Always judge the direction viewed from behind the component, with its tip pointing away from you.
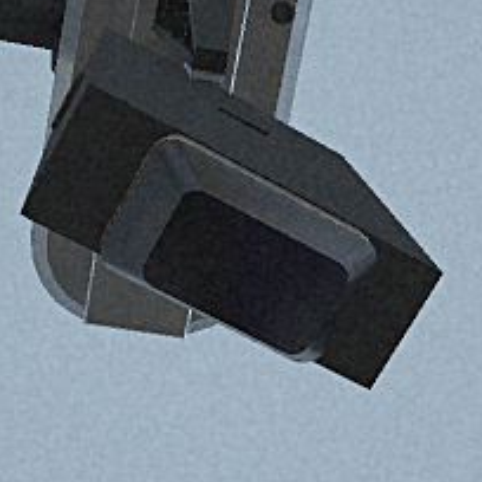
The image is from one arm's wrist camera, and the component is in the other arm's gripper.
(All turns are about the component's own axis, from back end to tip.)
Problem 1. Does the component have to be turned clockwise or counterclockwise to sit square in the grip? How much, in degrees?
clockwise, 18.7°

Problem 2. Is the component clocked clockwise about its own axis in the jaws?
no
